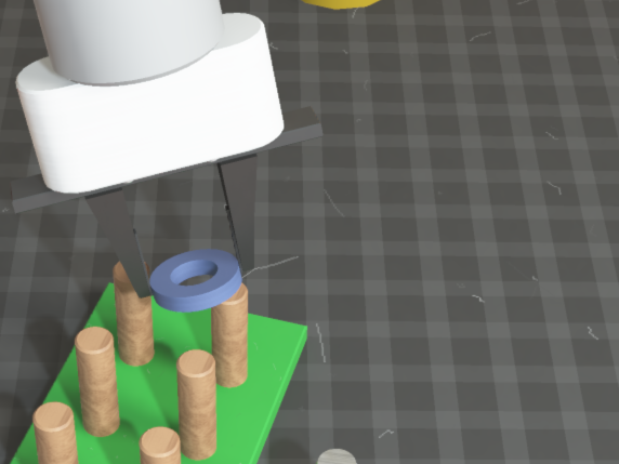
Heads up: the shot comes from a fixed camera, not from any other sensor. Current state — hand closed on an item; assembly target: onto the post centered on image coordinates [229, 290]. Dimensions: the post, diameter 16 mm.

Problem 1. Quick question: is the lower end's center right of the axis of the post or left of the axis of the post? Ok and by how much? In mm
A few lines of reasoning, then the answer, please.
Lower end at [197, 287], post at [229, 290]
Gap along the axis ≈ 12.6 mm
Pushed straight on, it lands at [198, 309]
Its miss has a component of 31.1 px left
Scale that way ≈ 2.34 px/mm
Offset = 31.1 / 2.34 = 13.3 mm
So: 13.3 mm left

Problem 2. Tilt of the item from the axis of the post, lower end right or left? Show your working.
Lower end at [197, 287]
10 mm back along its center line: [192, 267]
If it were straight, that would be at [197, 270]
The difference has a component of 4.5 px left
At about 2.41 px/mm, that's 4.5 / 2.41 = 1.9 mm
Its rear end leans asin(1.9 / 10) = 11° that way, so its lower end points right
So: right

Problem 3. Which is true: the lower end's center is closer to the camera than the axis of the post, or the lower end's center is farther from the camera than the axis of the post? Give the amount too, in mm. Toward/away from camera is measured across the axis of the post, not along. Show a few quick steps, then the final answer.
Lower end at [197, 287], post at [229, 290]
Gap along the axis ≈ 12.6 mm
Pushed straight on, it lands at [198, 309]
Its miss has a component of 18.4 px closer to the camera
Scale that way ≈ 1.62 px/mm
Offset = 18.4 / 1.62 = 11.4 mm
So: 11.4 mm closer

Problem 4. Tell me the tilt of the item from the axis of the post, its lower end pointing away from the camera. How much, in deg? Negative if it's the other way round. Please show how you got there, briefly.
Lower end at [197, 287]
10 mm back along its center line: [192, 267]
If it were straight, that would be at [197, 270]
The difference has a component of 3.5 px farther from the camera
At about 1.64 px/mm, that's 3.5 / 1.64 = 2.1 mm
Its rear end leans asin(2.1 / 10) = 12° that way, so its lower end points closer to the camera
So: -12

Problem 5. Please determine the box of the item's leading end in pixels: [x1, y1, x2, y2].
[153, 264, 241, 312]

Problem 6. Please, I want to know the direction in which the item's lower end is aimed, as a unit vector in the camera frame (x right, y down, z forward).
[0.17, 0.83, 0.53]
